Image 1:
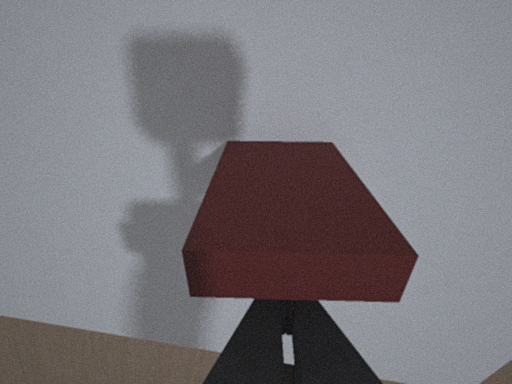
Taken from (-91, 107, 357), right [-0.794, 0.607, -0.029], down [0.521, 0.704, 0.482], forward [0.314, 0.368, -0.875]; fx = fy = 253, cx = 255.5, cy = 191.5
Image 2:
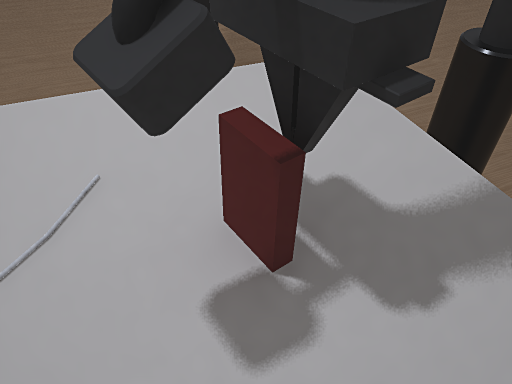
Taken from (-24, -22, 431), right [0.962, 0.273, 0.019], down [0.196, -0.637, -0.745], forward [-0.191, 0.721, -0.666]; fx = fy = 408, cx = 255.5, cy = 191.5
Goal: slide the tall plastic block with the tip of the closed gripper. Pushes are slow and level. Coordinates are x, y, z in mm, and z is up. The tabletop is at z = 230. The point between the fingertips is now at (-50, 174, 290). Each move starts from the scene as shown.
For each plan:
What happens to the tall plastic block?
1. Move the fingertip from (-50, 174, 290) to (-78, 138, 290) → It starts to tip over.
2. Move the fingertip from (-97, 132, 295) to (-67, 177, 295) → It starts to tip over.
